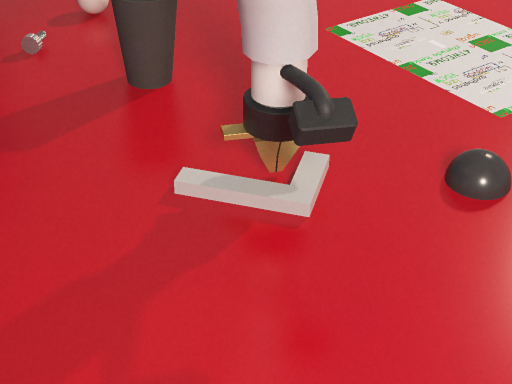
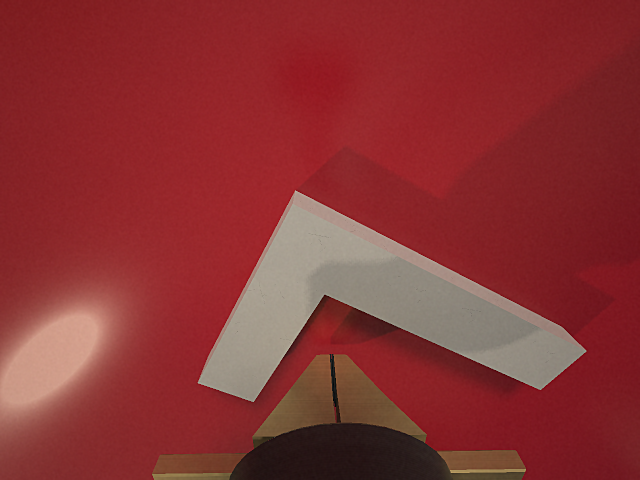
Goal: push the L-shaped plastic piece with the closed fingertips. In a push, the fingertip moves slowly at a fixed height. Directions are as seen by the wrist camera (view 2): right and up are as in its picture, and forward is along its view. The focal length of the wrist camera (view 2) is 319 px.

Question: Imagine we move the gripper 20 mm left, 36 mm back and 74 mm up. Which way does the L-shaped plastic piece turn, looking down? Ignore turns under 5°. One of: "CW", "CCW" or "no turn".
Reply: CW

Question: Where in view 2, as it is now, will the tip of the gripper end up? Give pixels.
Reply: (271, 165)
